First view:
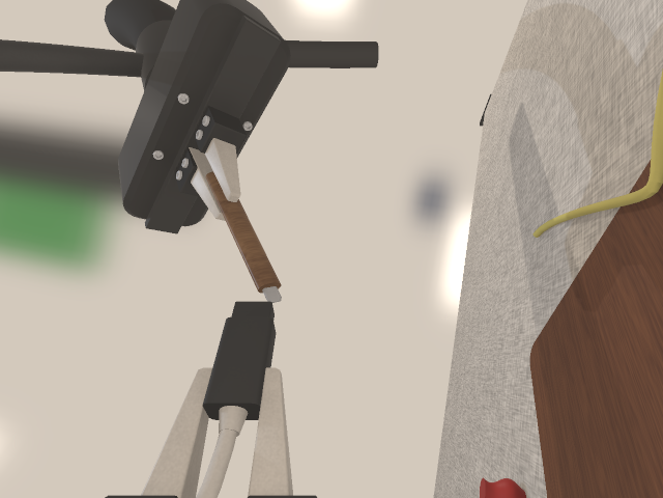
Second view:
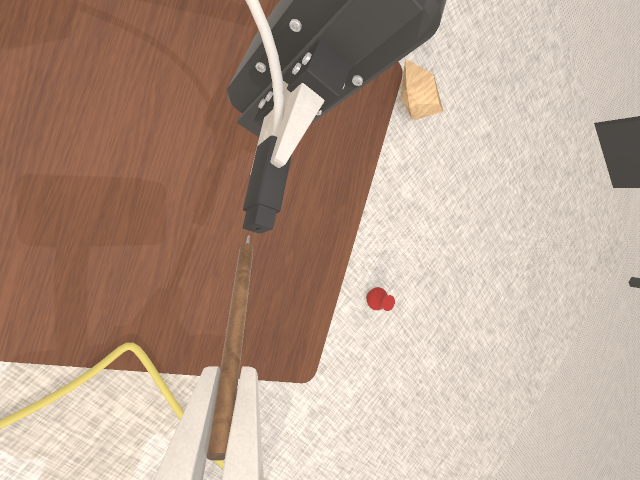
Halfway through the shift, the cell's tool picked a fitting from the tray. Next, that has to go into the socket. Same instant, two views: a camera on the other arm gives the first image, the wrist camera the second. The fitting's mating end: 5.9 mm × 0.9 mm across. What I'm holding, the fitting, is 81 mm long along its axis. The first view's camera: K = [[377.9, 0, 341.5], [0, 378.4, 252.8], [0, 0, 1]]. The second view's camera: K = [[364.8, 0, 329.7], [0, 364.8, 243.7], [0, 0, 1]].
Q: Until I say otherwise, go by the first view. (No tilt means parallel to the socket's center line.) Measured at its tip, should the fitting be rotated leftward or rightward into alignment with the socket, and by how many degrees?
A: Leftward, 28.1°

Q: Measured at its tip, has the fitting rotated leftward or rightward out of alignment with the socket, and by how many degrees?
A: Rightward, 28.1°

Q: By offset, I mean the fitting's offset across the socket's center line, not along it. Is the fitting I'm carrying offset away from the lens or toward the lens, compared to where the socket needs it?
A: It's offset toward the lens.

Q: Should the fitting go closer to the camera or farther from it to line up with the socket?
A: Farther

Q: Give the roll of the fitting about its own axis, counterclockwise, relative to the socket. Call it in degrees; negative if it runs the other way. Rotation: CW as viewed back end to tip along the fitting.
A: 16.6
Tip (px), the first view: (276, 301)
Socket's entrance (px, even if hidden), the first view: (255, 308)
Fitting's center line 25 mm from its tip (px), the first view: (254, 255)
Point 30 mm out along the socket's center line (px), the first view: (267, 252)
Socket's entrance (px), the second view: (257, 228)
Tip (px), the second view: (247, 237)
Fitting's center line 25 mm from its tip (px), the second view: (241, 287)
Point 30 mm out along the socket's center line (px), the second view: (241, 302)
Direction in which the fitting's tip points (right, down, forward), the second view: [-0.04, -0.76, 0.65]
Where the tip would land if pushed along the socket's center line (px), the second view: (249, 231)
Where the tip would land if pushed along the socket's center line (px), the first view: (275, 308)

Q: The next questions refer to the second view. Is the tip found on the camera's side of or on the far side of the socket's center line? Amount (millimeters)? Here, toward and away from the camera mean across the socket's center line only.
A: 6.7 mm to the far side
